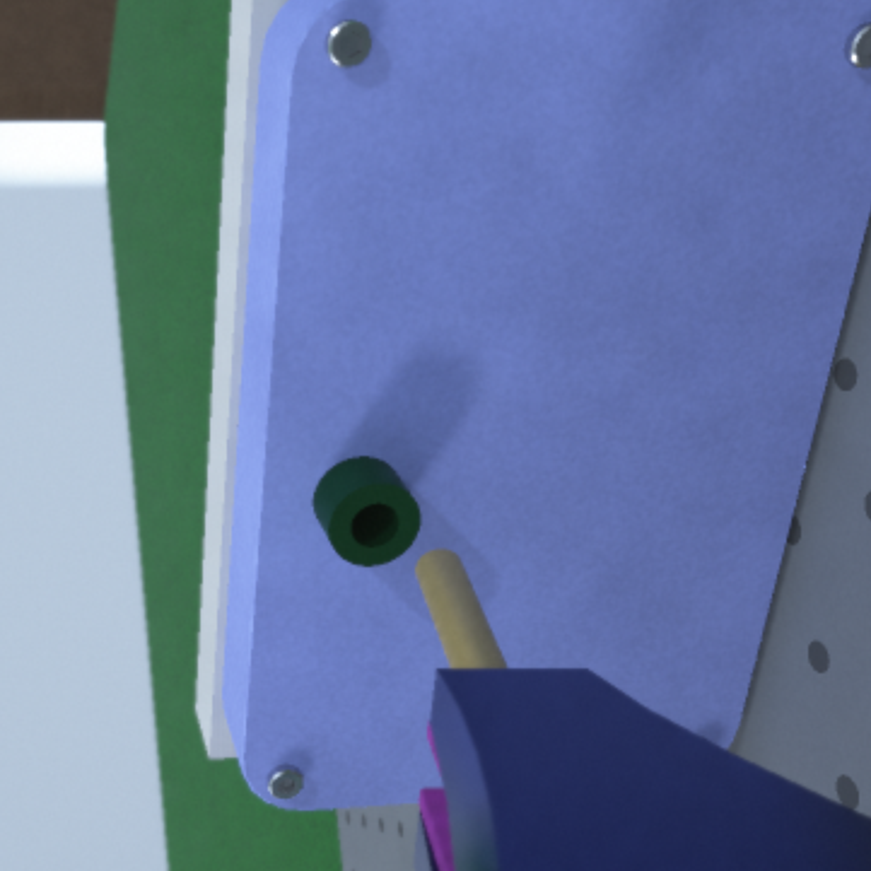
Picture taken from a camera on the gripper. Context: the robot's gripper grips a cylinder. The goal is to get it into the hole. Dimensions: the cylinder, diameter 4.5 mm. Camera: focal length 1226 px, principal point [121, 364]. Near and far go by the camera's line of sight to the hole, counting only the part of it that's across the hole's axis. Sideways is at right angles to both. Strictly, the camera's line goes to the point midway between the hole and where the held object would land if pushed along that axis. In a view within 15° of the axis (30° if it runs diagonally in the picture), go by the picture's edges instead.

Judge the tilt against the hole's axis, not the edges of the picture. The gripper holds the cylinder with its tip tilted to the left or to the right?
The tip is tilted to the right.
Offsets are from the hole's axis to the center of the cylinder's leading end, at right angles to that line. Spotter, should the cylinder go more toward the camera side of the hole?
No
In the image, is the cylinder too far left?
No
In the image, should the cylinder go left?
Yes
